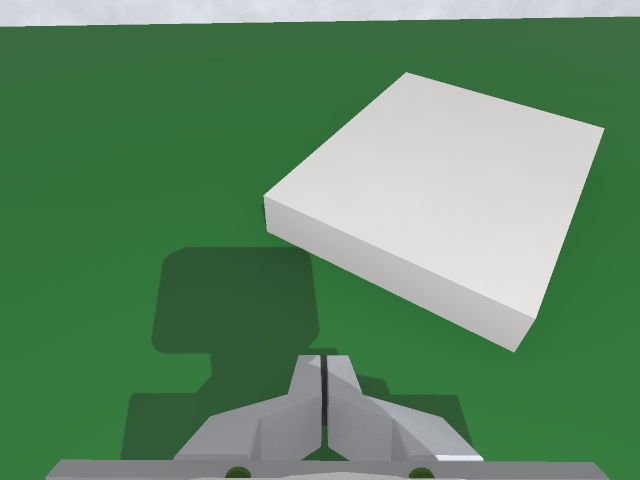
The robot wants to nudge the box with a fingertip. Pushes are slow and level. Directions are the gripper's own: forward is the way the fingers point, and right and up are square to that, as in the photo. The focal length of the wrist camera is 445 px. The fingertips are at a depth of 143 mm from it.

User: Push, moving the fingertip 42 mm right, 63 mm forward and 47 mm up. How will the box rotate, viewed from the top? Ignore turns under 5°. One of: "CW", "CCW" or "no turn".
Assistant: no turn

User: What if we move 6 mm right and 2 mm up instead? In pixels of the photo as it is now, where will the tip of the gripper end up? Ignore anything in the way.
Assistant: (343, 374)

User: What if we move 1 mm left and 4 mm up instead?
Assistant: (319, 365)
